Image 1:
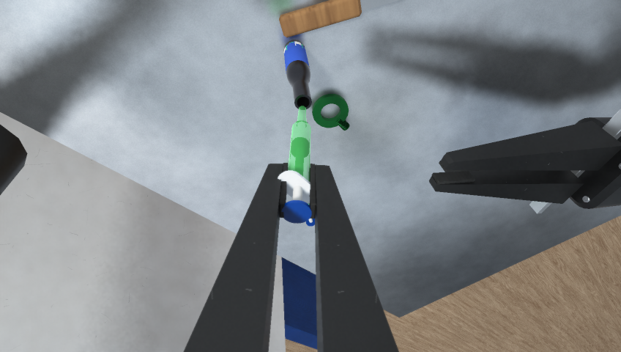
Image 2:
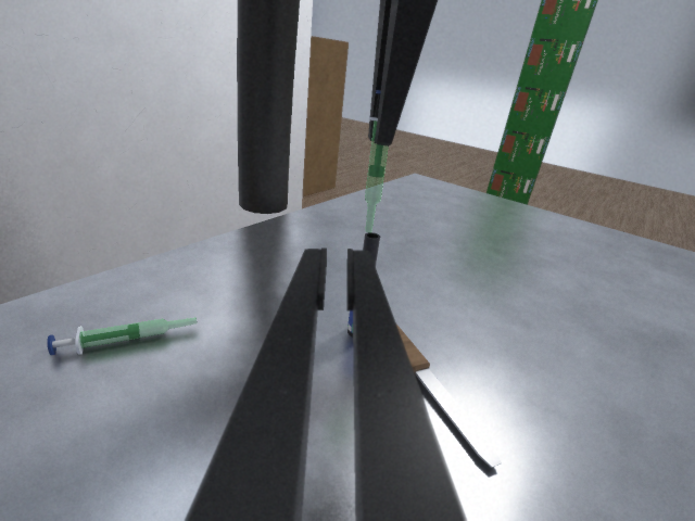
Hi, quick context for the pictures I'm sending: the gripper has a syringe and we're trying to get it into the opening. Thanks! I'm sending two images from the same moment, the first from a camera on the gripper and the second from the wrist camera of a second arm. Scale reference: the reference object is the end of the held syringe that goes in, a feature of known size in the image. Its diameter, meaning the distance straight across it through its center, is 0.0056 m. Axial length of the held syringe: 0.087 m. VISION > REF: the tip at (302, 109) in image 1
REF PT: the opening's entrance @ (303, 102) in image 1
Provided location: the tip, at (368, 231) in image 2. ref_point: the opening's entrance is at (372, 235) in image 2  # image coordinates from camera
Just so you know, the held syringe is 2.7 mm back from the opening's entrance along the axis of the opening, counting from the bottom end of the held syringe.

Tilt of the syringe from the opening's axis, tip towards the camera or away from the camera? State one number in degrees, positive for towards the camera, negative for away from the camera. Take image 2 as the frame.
6

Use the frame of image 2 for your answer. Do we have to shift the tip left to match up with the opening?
No
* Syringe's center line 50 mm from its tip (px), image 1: (299, 159)
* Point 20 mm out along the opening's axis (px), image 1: (306, 120)
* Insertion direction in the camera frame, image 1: [-0.09, -0.66, 0.74]
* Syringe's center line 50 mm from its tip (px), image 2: (378, 155)
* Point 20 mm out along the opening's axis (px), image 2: (376, 207)
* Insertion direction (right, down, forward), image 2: [-0.11, 0.88, 0.47]
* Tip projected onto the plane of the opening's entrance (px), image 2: (367, 235)
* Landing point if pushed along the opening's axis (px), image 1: (302, 106)

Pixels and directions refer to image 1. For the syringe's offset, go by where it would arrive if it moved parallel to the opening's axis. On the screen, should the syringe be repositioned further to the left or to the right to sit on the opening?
It should be repositioned further to the right.
